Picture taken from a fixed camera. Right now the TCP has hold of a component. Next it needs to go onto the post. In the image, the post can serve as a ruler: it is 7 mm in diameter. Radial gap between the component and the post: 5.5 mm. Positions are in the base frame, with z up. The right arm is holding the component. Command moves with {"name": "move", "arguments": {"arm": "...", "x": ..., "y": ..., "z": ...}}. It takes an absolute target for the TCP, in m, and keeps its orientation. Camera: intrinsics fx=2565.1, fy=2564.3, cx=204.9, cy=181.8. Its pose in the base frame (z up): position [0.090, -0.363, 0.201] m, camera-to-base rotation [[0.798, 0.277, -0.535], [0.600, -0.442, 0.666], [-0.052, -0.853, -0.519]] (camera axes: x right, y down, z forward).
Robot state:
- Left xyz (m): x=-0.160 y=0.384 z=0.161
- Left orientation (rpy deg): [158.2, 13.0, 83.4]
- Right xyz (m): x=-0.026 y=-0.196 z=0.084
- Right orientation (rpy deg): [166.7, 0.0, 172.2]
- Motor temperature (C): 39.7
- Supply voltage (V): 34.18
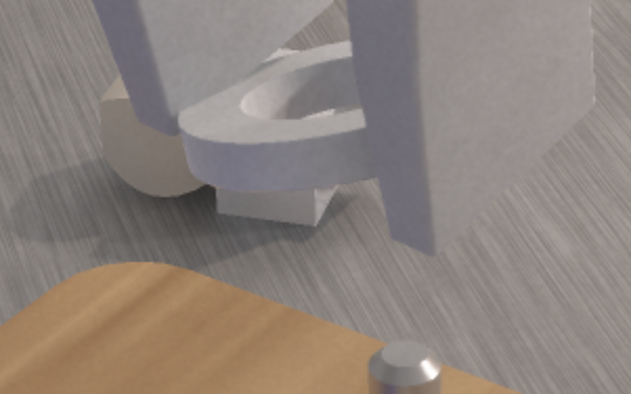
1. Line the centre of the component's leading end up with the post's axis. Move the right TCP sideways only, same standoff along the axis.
{"name": "move", "arguments": {"arm": "right", "x": -0.020, "y": -0.197, "z": 0.084}}
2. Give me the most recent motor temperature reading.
39.7 C
